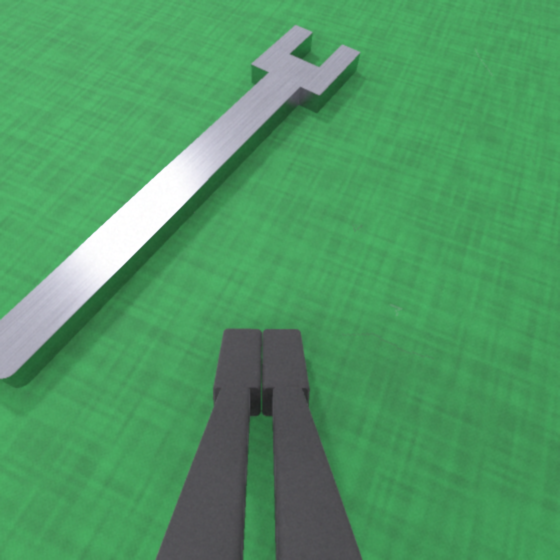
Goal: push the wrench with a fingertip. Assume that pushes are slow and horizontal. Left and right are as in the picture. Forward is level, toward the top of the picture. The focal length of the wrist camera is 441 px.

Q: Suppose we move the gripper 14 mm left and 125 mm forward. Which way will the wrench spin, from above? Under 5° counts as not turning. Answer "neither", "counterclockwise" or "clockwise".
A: counterclockwise
